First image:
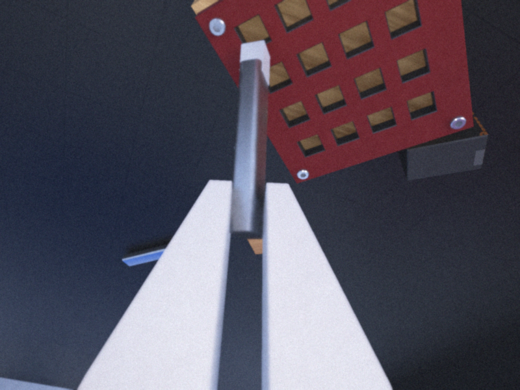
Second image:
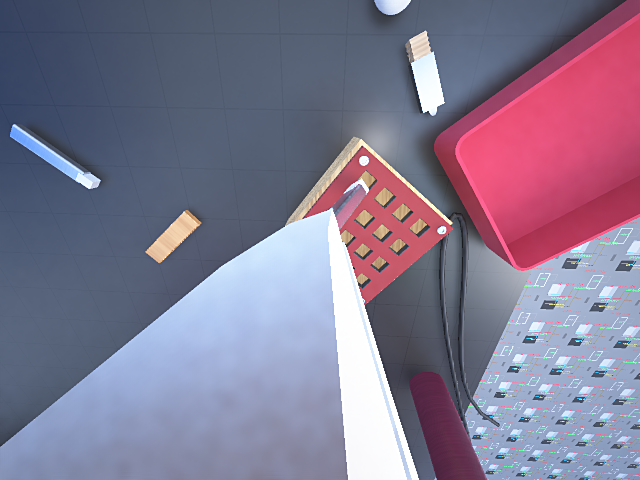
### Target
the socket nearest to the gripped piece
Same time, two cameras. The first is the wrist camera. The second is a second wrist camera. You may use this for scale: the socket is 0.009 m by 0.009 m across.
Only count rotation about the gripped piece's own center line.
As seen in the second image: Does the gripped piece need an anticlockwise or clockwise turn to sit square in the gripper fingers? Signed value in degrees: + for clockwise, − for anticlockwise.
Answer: 18
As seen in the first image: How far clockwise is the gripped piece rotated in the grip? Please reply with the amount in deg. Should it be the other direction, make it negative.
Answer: -18
